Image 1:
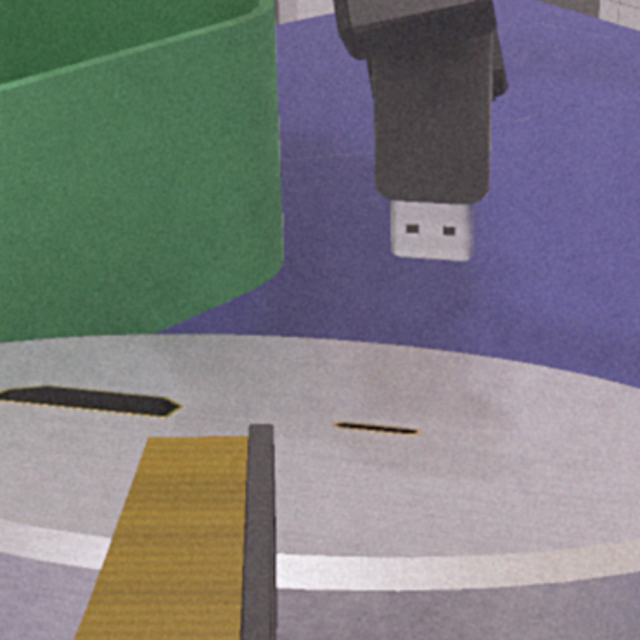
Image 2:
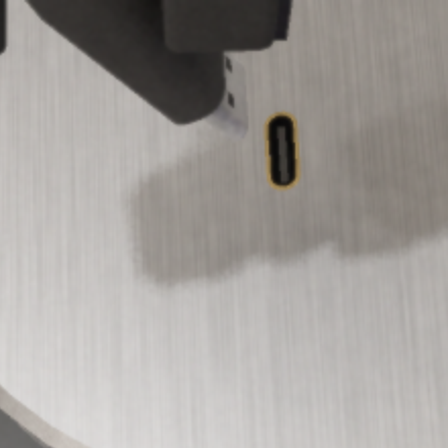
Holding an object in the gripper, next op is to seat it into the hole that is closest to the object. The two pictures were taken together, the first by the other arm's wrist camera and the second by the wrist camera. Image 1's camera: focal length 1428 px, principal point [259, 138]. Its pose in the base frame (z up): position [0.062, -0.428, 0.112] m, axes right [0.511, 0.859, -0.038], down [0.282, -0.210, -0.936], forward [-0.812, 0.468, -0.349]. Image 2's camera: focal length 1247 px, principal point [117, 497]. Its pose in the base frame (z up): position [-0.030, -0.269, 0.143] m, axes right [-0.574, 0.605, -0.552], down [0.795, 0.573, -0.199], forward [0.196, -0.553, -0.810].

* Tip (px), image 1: [432, 254]
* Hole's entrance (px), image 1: [376, 428]
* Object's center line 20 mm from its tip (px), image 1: [432, 67]
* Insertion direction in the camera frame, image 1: [-0.05, 1.00, 0.02]
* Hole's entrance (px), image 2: [282, 150]
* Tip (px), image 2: [236, 103]
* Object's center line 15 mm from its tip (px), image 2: [145, 24]
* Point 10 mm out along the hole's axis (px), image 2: [270, 100]
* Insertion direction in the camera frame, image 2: [0.24, 0.24, 0.94]
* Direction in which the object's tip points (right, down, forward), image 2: [0.58, 0.19, 0.79]
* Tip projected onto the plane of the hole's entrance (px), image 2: [262, 196]
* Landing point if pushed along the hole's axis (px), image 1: [423, 438]

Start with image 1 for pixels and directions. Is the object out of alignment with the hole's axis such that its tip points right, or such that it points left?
Right

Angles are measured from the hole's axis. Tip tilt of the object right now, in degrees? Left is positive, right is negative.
-3°

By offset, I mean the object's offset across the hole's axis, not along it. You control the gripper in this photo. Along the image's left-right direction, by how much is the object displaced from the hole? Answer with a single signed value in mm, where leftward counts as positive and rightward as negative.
-5 mm

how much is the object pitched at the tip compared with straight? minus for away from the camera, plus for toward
-22°

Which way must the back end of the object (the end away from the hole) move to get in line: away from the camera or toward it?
Away from the camera

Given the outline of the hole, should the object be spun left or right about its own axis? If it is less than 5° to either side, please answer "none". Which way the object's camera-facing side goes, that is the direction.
none

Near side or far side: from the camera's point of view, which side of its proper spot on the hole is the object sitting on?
Near side

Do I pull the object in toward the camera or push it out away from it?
Push it out away from the camera, 3 mm.

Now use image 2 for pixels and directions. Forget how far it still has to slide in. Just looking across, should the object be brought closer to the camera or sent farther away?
farther away

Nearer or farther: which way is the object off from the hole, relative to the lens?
Nearer
